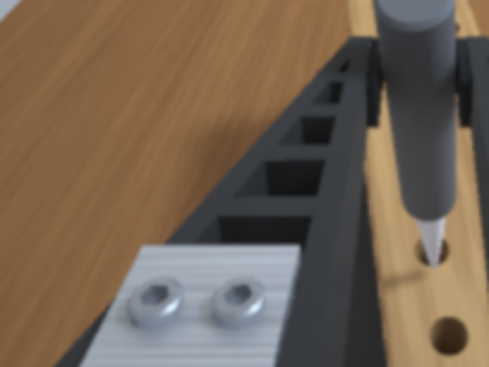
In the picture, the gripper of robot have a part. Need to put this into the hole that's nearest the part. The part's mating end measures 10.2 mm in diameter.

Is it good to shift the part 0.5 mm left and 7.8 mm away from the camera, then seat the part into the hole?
Not yet. Swing the part's tail end 13 deg away from the camera, pivoting on its lower end. Then make that move, and guide it straight in.
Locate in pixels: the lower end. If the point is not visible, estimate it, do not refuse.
x=434, y=265
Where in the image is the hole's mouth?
x=432, y=250
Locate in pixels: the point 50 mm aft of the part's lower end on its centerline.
x=428, y=196
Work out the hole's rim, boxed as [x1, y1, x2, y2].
[414, 234, 449, 266]
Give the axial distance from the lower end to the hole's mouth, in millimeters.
3.7 mm
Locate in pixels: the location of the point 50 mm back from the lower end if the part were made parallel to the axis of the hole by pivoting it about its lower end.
x=432, y=158
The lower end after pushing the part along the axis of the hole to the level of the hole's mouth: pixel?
x=434, y=272
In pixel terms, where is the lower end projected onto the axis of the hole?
x=432, y=243
